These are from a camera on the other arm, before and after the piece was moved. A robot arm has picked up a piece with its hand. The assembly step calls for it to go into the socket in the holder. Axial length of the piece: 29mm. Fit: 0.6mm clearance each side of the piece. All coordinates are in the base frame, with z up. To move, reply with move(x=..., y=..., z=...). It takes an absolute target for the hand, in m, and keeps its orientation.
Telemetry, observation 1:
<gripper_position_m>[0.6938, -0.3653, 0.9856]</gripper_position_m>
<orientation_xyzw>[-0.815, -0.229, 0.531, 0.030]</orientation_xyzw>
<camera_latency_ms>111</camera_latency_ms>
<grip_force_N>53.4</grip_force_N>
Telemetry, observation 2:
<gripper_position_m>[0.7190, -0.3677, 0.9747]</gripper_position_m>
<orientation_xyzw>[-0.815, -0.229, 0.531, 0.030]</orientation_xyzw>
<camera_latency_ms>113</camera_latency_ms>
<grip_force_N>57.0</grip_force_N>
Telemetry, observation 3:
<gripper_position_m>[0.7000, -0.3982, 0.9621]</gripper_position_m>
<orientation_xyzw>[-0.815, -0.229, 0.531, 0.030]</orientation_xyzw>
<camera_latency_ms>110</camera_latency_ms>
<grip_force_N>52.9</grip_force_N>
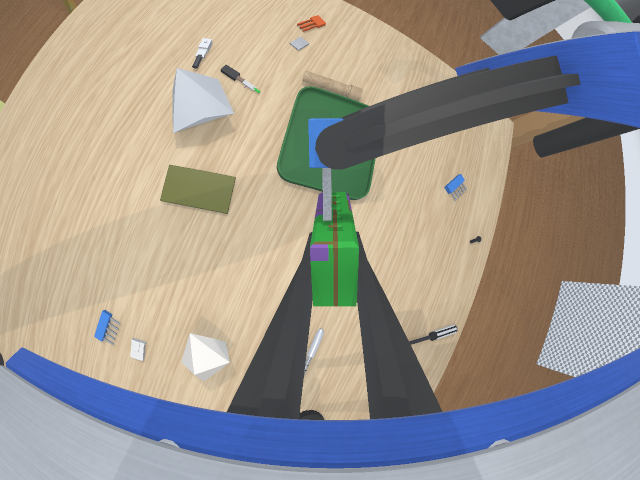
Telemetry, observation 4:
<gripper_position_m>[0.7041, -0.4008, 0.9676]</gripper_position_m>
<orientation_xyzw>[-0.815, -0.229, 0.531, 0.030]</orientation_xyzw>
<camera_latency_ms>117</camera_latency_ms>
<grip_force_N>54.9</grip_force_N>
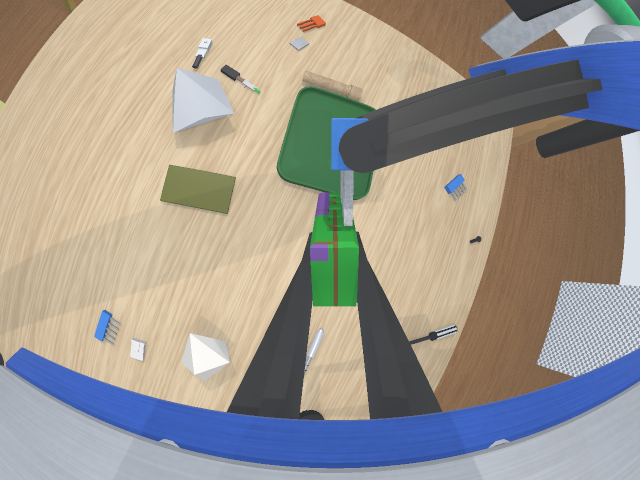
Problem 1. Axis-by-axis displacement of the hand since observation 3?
[0.0041, -0.0026, 0.0055]
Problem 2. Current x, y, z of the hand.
[0.7041, -0.4008, 0.9676]
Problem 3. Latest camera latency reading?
117 ms
